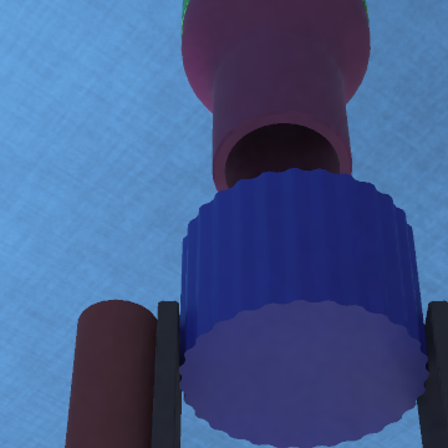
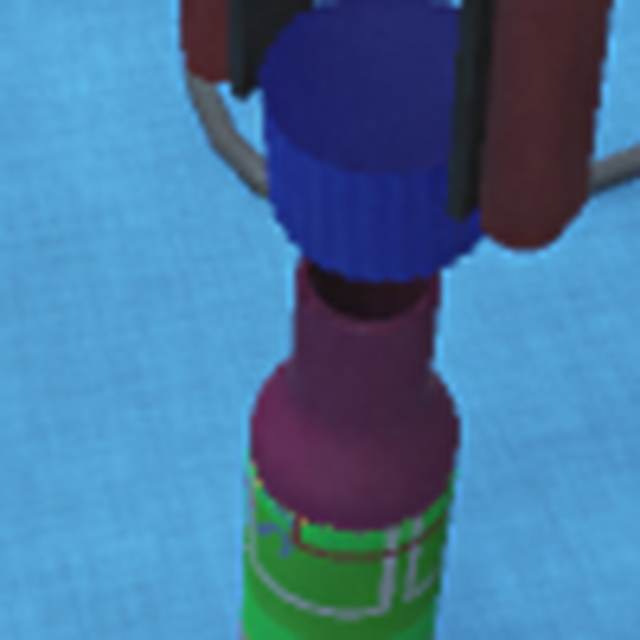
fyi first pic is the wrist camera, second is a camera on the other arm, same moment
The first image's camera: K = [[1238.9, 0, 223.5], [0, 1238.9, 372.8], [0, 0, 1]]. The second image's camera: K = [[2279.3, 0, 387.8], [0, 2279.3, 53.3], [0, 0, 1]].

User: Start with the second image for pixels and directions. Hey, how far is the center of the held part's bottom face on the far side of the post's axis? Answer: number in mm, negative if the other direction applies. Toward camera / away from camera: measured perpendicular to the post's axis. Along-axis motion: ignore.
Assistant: -1
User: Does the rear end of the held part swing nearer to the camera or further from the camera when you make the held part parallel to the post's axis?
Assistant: Further
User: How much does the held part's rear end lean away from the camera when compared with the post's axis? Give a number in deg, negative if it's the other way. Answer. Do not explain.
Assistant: -7
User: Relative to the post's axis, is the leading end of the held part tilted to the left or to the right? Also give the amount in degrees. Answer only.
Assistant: Right, 4°
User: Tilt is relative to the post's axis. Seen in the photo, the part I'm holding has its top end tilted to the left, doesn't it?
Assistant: Yes
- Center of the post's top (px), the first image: [282, 171]
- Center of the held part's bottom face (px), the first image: [297, 252]
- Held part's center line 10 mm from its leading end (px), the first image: [301, 335]
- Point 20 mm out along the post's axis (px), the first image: [289, 305]
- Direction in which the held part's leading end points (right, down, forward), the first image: [0.00, -0.80, 0.60]
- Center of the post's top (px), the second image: [369, 274]
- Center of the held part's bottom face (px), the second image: [386, 186]
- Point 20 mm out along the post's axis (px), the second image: [383, 122]
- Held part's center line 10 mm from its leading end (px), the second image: [385, 115]
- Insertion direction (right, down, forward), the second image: [-0.07, 0.74, 0.67]
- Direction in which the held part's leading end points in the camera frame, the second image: [0.01, 0.67, 0.74]
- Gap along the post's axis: 13 mm
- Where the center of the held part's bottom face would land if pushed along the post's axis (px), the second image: [378, 279]
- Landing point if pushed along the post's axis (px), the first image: [292, 171]
